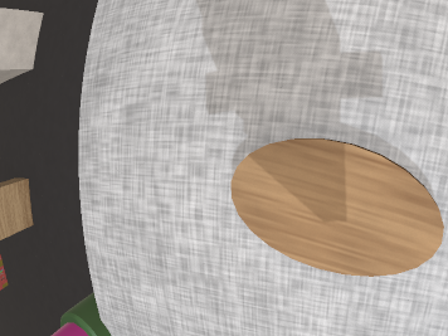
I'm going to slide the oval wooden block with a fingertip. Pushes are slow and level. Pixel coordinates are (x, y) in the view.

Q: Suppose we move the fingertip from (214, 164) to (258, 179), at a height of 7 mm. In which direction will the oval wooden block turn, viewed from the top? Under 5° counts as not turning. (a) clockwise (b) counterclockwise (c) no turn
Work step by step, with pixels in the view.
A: In the view, it goes mostly right.
The center of mass is at (334, 207).
The push's line passes through the center of mass.
Pushing right, through the center of mass, slides it with almost no turn.
Answer: c
